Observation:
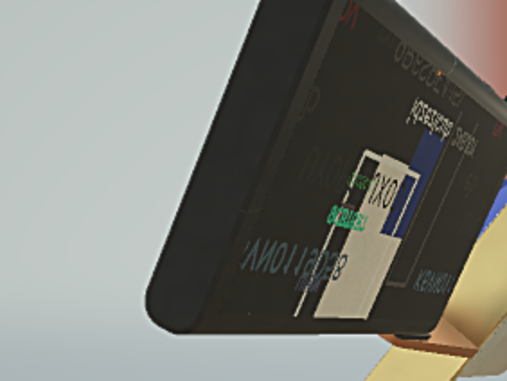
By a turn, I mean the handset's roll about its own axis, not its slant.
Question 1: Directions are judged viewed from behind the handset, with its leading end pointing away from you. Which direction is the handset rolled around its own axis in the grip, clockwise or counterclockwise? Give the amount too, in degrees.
15 degrees clockwise
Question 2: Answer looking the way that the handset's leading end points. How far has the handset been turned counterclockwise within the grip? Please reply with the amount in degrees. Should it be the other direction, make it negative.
-15
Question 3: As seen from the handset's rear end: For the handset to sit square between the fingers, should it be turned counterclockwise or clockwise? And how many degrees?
15 degrees counterclockwise
